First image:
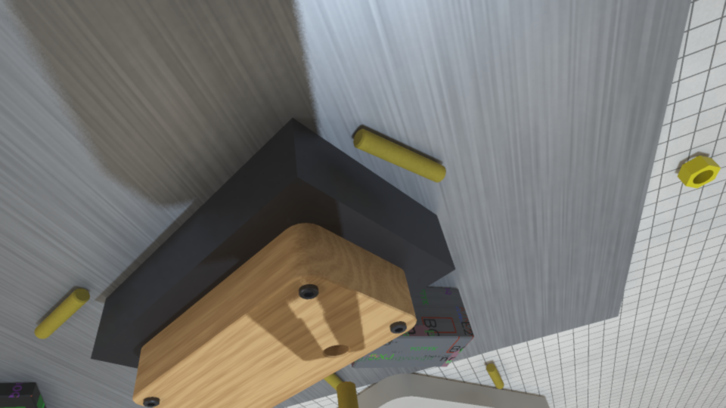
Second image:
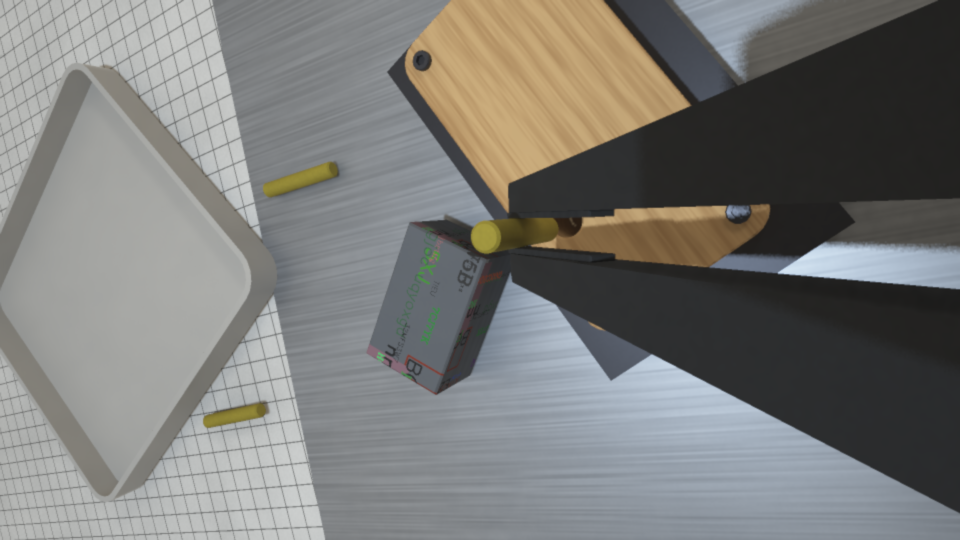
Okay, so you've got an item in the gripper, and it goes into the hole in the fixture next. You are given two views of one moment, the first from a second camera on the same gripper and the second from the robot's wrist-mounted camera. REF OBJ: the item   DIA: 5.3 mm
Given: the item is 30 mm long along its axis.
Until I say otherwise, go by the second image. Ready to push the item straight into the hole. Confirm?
No. Shift the item 0.0012 m up in the image and 0.0011 m towards the camera. Then guide it straight in.
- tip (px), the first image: (345, 384)
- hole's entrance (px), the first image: (336, 351)
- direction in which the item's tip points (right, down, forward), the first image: [-0.15, -0.73, 0.67]
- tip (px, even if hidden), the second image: (546, 228)
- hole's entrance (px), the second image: (565, 221)
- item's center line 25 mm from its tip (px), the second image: (496, 235)
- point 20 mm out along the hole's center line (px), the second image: (532, 224)
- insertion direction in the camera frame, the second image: [0.44, -0.10, 0.89]
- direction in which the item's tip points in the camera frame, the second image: [0.44, -0.10, 0.89]
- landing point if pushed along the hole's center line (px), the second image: (561, 226)
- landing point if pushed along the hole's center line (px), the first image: (341, 352)
